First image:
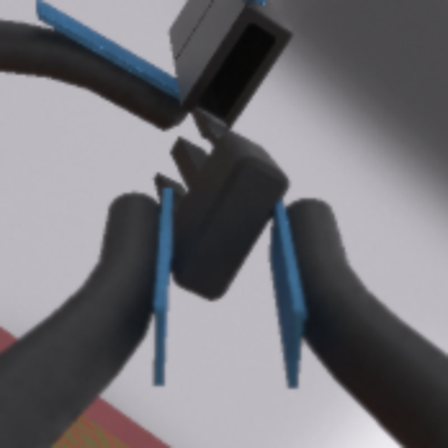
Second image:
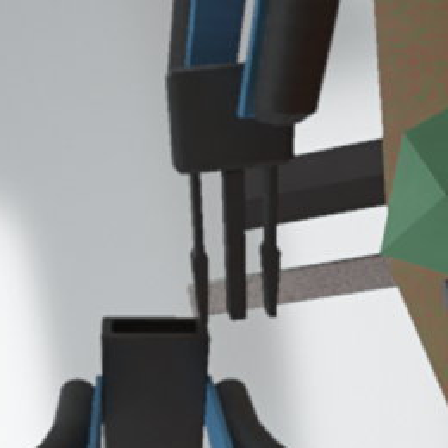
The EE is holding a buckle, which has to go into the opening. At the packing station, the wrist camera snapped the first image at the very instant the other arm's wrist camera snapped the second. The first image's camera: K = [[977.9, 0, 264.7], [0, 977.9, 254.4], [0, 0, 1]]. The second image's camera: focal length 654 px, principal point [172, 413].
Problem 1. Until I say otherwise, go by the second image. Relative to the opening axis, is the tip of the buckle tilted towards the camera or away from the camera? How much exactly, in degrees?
1 degree towards
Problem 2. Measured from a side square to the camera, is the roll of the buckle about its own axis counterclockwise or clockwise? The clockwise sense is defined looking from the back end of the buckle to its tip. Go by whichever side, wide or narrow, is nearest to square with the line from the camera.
Counterclockwise
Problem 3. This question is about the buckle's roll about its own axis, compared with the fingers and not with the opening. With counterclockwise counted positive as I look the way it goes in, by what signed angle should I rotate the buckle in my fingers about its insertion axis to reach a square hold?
28°
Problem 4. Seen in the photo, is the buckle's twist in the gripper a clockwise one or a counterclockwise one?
It's a clockwise twist.
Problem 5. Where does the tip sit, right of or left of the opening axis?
Right
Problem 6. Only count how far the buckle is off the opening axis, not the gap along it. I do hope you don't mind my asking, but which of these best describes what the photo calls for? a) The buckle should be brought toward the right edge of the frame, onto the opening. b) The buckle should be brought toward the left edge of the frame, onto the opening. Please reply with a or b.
b
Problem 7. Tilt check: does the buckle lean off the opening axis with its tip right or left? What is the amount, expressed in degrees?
6 degrees right
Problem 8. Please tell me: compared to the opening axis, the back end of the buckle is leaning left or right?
Left
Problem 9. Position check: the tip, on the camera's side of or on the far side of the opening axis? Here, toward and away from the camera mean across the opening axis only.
Far side
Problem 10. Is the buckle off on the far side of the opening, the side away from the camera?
Yes
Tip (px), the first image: [186, 150]
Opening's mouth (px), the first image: [236, 71]
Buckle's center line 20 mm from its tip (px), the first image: [204, 182]
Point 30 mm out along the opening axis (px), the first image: [257, 124]
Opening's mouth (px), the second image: [155, 326]
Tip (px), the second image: [236, 316]
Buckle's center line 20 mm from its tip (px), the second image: [233, 212]
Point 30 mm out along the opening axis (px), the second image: [158, 166]
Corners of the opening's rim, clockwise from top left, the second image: [111, 319], [197, 320], [199, 333], [110, 333]
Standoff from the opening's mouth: 2.4 mm
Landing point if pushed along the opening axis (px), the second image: [235, 327]
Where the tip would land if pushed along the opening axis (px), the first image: [186, 145]
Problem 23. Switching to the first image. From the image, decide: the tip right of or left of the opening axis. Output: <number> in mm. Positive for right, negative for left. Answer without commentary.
-11.8
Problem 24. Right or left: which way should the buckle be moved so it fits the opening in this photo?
right
